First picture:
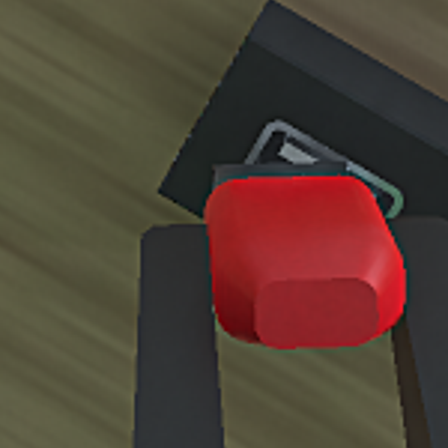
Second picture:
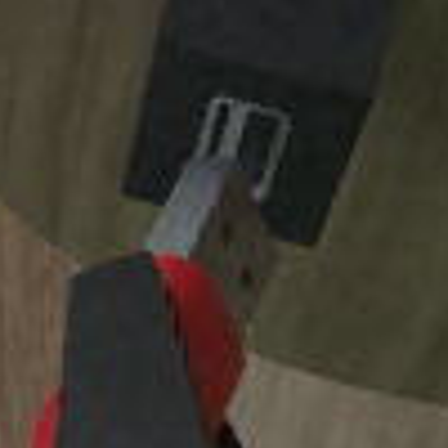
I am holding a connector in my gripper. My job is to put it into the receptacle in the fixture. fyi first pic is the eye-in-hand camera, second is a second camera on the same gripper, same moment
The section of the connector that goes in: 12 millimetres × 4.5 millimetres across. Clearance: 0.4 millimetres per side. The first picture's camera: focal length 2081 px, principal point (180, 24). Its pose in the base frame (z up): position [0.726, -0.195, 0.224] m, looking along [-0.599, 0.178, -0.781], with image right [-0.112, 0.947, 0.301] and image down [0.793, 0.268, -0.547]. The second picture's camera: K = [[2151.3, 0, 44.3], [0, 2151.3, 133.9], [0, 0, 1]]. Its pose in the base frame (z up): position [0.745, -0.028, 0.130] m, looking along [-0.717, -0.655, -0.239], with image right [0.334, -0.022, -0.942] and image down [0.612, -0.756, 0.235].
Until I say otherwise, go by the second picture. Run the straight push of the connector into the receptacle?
No. Tilt the connector's rear end 9° right and 8° farther from the camera, pivoting on its leading end. Roll it 31° clockwise, as seen from its rear end. Shift the connector 1.0 mm left and 3.5 mm closer to the camera. Then guide it straight in.
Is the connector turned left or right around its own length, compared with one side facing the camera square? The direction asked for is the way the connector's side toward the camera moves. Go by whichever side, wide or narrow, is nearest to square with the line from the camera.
Left
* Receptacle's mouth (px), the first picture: (322, 185)
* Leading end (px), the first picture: (279, 186)
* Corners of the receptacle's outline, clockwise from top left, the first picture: (275, 126), (397, 197), (368, 244), (247, 173)
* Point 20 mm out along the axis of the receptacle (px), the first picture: (297, 263)
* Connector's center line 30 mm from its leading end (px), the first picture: (309, 288)
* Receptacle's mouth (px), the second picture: (239, 150)
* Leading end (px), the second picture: (235, 206)
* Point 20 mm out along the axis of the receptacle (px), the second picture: (183, 358)
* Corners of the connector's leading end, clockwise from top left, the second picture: (189, 154), (238, 155), (281, 258), (233, 256)
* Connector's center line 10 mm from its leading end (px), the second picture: (193, 293)
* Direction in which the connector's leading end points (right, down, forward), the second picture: [0.40, -0.68, 0.62]
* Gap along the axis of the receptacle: 3.3 mm
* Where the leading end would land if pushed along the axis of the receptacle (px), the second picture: (244, 174)
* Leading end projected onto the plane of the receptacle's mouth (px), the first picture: (283, 175)
